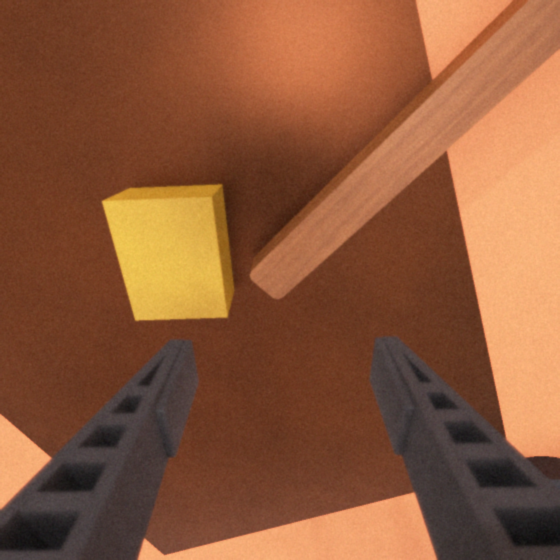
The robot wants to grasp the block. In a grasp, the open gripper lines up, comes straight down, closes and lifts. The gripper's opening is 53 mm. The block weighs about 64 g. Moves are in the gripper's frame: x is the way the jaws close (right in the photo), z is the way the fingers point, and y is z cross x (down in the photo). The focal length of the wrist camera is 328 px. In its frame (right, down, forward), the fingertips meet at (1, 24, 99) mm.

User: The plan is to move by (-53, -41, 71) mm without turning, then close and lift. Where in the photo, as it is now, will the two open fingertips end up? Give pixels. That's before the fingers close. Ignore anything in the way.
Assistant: (102, 183) and (222, 181)

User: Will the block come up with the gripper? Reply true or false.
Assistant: true
